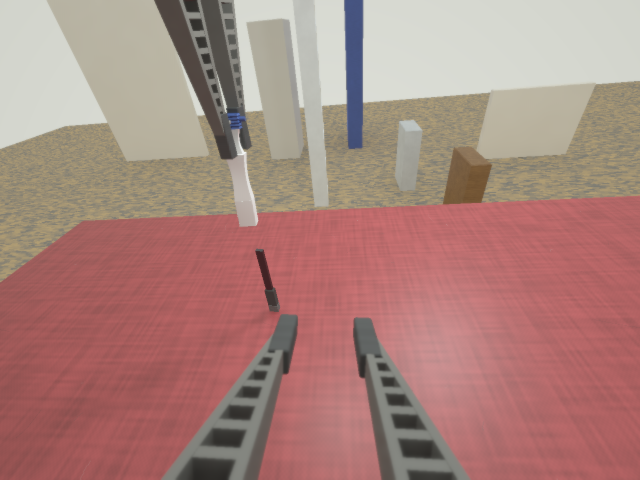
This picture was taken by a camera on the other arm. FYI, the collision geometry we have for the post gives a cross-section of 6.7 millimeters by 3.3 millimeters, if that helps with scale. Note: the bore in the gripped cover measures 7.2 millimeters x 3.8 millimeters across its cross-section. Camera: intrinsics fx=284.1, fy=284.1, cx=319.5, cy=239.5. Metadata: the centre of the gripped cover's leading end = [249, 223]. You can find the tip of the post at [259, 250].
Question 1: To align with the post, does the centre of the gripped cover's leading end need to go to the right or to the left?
right

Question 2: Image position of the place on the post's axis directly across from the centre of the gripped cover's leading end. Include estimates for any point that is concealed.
[252, 223]

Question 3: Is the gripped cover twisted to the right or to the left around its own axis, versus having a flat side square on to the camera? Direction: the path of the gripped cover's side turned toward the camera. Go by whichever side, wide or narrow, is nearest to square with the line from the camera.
left

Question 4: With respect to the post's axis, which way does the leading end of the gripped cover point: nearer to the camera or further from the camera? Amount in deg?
nearer, 6 deg

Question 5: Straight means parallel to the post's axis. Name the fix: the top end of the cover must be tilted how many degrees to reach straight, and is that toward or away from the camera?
6 degrees toward the camera

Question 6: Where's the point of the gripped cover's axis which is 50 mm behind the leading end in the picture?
[237, 162]

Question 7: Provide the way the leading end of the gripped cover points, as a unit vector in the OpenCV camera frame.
[0.05, 0.88, 0.48]

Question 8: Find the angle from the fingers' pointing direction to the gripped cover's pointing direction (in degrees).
8 deg

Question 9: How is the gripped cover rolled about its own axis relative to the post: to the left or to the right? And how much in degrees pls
right, 13 deg

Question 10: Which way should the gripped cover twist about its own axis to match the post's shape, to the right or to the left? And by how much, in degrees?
left, 13 deg

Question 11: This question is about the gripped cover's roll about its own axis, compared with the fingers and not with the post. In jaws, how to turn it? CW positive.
+21°

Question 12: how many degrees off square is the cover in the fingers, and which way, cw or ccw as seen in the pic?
21° ccw

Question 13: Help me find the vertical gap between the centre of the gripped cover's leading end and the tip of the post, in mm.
27.6 mm

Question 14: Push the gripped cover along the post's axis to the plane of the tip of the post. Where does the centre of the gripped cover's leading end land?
[256, 250]

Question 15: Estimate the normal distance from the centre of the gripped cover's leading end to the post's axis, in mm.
2.6 mm
